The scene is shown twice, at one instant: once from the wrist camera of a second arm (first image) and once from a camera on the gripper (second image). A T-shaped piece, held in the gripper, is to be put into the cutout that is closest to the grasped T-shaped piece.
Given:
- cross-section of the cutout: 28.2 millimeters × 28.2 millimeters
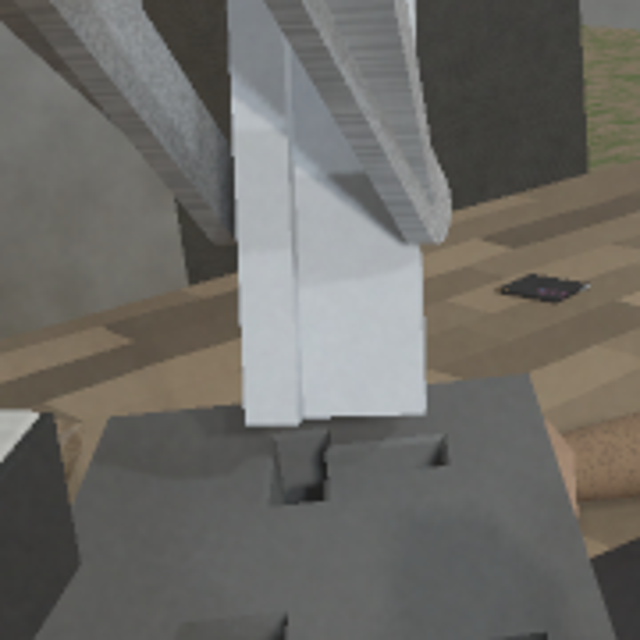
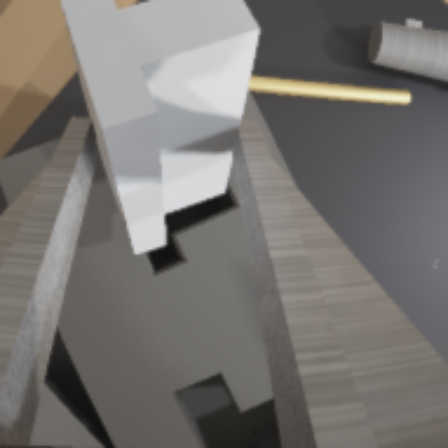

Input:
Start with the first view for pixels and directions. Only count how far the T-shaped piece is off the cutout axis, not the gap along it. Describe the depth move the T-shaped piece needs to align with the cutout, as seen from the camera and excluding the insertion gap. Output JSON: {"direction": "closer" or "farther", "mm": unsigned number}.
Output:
{"direction": "closer", "mm": 5}
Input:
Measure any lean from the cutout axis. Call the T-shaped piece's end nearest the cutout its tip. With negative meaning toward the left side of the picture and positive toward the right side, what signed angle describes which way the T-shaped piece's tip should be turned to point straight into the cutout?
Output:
+5°
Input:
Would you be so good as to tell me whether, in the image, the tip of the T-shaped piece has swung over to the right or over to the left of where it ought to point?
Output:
It has swung 5° over to the left.
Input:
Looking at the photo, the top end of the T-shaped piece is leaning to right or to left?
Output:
right
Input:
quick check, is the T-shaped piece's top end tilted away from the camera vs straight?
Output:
yes
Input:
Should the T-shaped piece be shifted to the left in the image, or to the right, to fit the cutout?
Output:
It should be shifted to the right.
